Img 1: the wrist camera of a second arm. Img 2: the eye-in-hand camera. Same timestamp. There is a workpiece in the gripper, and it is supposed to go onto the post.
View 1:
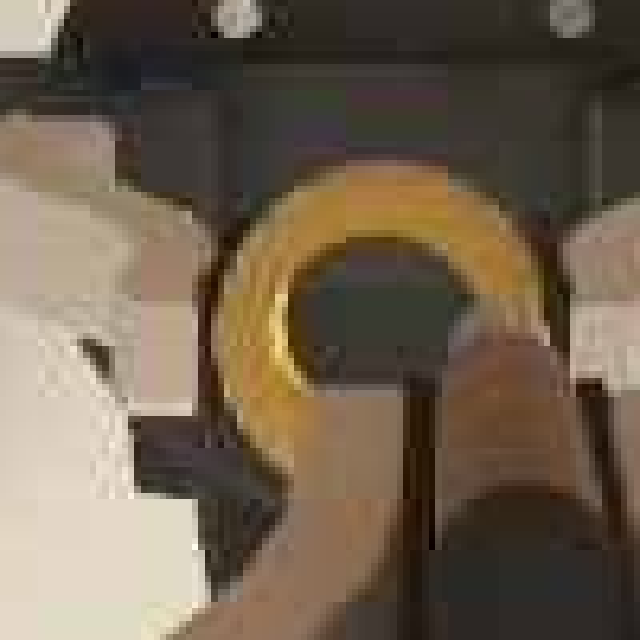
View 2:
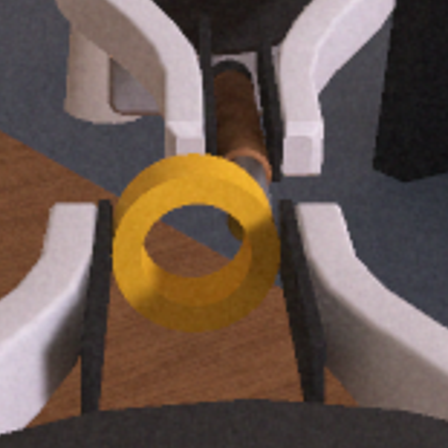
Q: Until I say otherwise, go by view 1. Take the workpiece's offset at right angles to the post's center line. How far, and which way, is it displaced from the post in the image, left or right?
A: 8.0 mm left

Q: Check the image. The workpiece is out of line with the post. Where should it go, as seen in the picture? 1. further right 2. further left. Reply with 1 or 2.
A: 1
